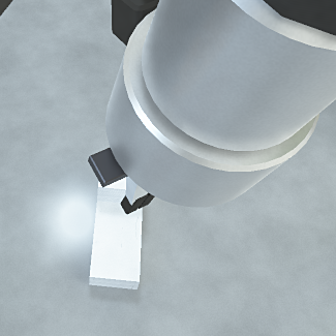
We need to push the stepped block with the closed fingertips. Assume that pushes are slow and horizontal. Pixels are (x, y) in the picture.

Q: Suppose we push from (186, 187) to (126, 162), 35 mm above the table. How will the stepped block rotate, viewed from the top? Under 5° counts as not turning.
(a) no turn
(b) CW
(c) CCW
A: c

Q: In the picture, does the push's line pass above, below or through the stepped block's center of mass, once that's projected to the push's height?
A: Above it

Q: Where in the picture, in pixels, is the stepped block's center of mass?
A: (118, 218)

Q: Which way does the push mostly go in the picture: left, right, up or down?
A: left
